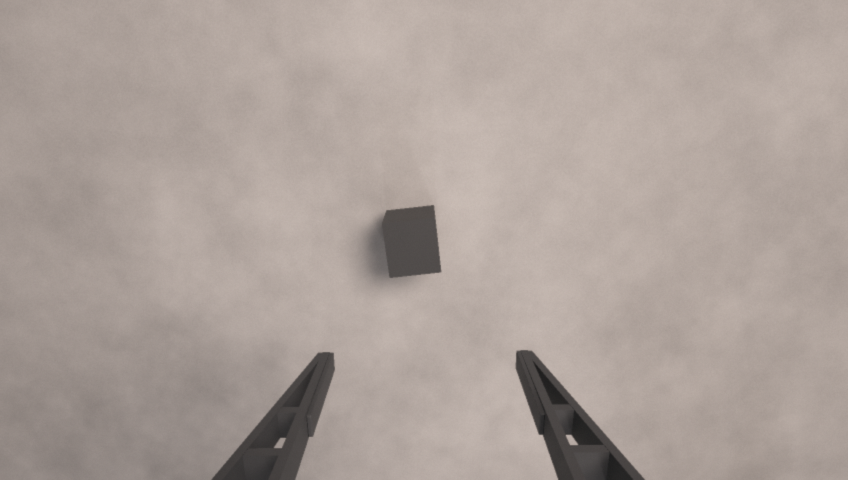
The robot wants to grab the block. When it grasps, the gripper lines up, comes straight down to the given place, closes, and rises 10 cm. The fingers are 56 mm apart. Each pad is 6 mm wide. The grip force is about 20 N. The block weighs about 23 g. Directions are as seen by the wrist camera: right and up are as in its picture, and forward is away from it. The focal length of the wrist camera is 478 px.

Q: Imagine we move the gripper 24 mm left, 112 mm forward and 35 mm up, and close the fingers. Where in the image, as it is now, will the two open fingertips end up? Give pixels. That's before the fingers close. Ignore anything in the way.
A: [328, 244] and [431, 243]

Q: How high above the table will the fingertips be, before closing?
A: 20 mm

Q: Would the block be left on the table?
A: Yes.

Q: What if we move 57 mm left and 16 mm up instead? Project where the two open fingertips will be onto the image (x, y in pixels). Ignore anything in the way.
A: [149, 310] and [330, 308]

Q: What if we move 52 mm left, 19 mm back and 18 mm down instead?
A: [129, 445] and [336, 443]

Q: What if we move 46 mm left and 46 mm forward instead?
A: [242, 332] and [380, 331]

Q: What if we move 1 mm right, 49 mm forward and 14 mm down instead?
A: [358, 363] and [494, 362]

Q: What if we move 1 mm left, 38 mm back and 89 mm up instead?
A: [298, 17] and [541, 14]

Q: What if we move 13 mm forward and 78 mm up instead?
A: [341, 119] and [508, 118]

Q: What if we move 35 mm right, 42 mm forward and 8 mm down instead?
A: [442, 353] and [583, 352]

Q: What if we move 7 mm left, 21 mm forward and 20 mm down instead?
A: [325, 401] and [484, 400]
